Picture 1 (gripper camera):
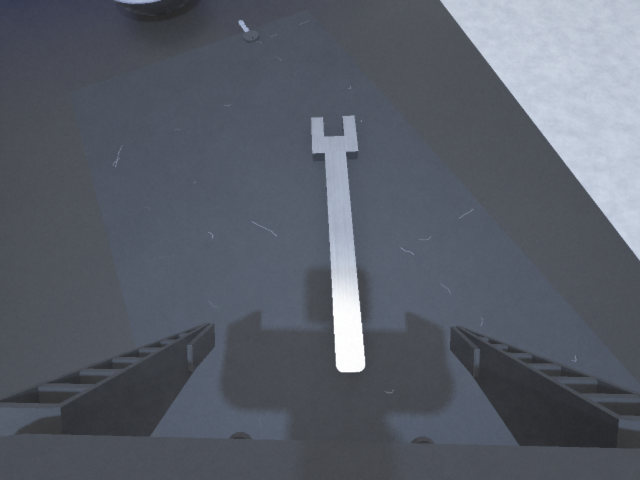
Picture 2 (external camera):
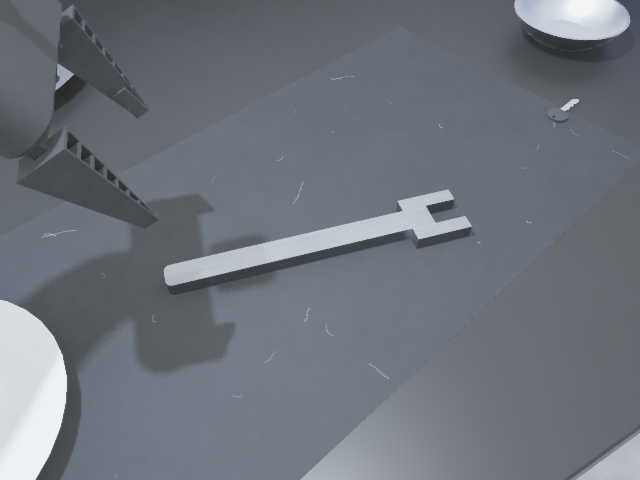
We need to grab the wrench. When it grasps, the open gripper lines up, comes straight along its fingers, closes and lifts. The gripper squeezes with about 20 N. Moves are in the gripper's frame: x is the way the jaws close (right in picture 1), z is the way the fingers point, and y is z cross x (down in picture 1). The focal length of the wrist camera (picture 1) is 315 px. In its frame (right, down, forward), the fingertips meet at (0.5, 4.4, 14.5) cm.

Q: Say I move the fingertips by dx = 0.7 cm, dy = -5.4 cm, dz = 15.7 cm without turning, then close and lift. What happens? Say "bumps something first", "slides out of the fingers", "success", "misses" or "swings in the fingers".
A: success
